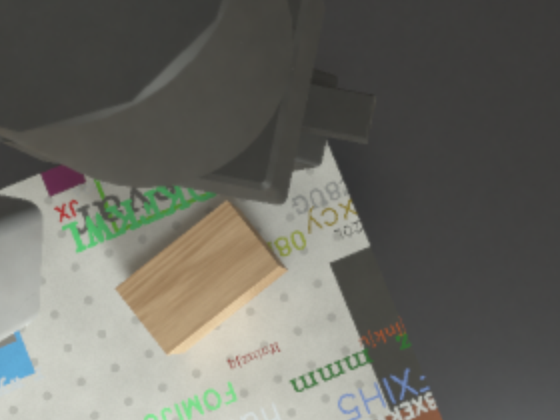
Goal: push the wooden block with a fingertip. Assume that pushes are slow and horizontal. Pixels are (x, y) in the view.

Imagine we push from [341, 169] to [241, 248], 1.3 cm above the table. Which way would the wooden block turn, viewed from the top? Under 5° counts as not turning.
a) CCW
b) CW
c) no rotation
c

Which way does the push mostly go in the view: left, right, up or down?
left
